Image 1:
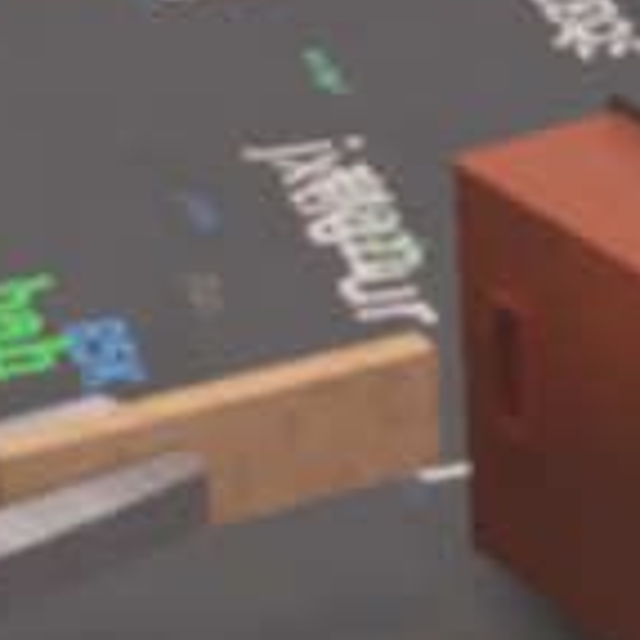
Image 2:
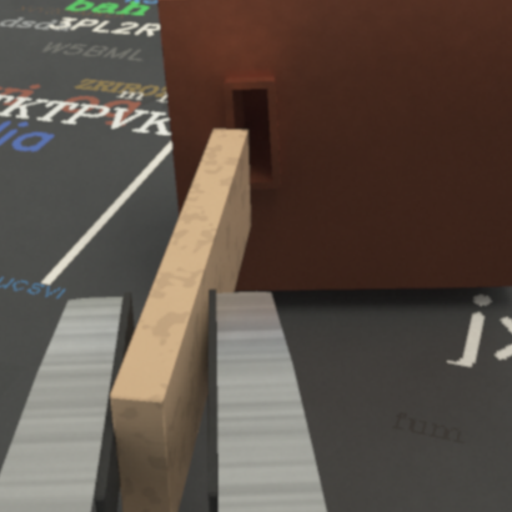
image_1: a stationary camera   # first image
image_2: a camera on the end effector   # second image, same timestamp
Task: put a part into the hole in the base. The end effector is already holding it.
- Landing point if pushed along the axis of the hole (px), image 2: (236, 147)
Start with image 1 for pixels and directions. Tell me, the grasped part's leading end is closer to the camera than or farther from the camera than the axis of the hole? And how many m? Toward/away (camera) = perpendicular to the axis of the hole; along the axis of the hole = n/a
Farther, 0.004 m
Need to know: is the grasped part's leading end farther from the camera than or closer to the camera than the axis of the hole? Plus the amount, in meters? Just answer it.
Farther, 0.004 m
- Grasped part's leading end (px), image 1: (428, 399)
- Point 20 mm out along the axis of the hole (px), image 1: (390, 409)
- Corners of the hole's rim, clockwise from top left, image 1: (491, 302), (515, 318), (521, 441), (496, 424)
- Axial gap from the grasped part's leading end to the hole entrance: 0.012 m
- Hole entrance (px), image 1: (506, 372)
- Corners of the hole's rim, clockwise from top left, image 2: (231, 89), (267, 88), (272, 182), (238, 183)
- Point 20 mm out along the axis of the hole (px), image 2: (248, 189)
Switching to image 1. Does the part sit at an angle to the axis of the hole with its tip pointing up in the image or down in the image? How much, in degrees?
Down, 3°
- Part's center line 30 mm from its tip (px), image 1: (242, 447)
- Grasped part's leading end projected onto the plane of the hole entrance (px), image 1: (494, 377)
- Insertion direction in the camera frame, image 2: [0.07, -0.38, 0.92]
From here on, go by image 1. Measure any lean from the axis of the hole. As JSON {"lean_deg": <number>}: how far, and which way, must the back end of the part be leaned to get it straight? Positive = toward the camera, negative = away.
{"lean_deg": 5}
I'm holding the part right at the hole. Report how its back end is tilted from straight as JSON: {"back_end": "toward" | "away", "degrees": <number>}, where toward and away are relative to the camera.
{"back_end": "away", "degrees": 5}
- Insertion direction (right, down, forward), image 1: [0.83, -0.22, 0.51]
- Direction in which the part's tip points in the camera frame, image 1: [0.88, -0.19, 0.43]
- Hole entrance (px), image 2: (252, 136)
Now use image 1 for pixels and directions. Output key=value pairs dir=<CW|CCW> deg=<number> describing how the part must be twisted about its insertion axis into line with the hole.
dir=CCW deg=2
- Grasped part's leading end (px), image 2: (232, 177)
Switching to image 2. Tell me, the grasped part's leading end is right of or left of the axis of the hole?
Left
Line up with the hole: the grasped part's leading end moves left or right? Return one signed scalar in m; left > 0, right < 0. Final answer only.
-0.003
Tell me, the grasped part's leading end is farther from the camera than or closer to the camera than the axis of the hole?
Farther
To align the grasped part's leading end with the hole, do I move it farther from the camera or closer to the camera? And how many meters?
Closer, 0.003 m
